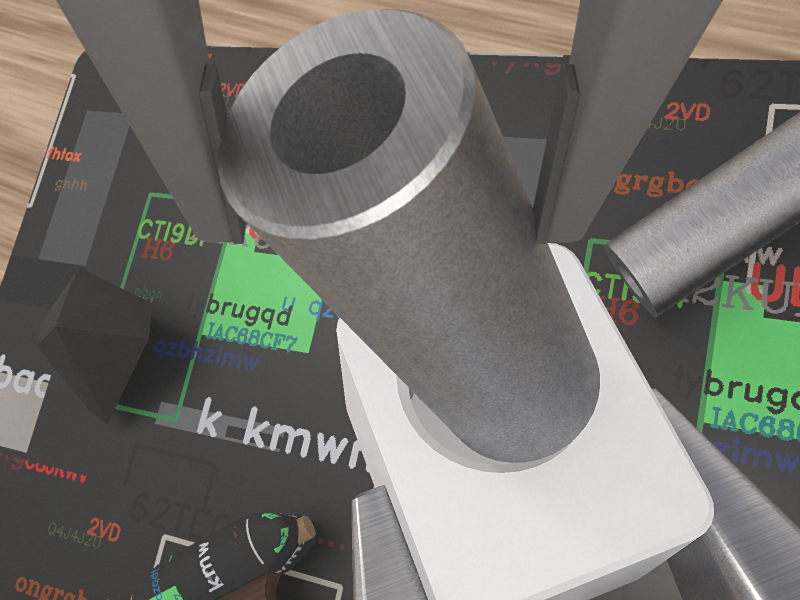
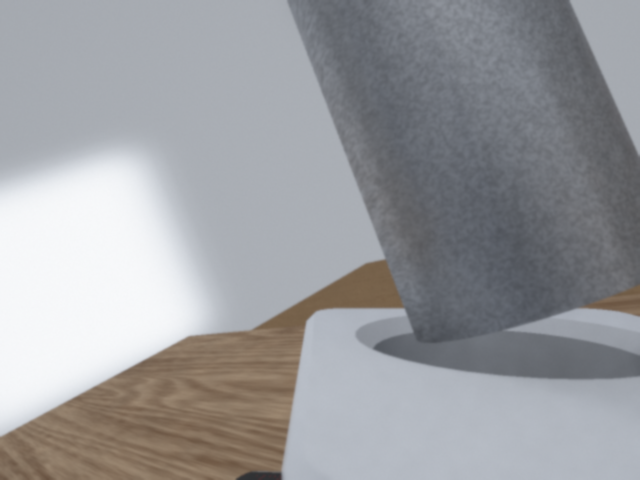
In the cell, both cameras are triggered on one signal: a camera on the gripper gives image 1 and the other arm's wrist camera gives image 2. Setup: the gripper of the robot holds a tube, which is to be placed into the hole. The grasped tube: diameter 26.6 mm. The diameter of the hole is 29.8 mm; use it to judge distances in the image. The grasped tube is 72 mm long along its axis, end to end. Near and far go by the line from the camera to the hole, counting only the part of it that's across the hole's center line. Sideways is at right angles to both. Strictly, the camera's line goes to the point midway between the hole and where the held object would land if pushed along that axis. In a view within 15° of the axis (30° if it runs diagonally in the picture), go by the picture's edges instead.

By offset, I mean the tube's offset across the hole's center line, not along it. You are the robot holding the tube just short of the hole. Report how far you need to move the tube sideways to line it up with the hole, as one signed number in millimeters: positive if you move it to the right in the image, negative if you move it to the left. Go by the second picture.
-3.2 mm

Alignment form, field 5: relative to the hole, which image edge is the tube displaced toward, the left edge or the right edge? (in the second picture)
Right edge

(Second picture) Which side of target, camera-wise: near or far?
Near.

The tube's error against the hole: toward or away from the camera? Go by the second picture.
Toward

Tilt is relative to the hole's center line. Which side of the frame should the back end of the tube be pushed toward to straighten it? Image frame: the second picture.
Right

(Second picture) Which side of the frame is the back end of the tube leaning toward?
Left

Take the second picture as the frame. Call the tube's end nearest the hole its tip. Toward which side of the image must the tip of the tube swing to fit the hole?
Left
